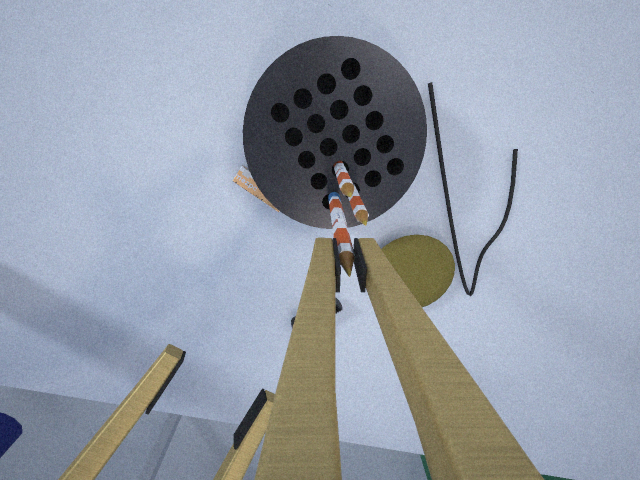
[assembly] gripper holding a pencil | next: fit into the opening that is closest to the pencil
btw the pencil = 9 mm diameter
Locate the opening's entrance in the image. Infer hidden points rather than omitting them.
(330, 201)
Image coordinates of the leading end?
(334, 197)
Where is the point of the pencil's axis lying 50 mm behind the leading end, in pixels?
(338, 219)
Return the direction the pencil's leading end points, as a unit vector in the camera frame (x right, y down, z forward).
[-0.01, -0.40, 0.92]
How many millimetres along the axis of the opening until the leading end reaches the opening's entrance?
Can't tell exactly from this far: probably 0 to 8 mm. A closer look would help.
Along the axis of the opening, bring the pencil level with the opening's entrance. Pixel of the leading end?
(333, 196)
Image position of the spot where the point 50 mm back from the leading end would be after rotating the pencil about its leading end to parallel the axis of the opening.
(338, 219)
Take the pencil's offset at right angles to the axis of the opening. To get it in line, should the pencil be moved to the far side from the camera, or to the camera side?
To the far side from the camera, 4 mm.
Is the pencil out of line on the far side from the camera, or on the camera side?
On the camera side, 4 mm.
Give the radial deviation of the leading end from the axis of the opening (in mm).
5 mm
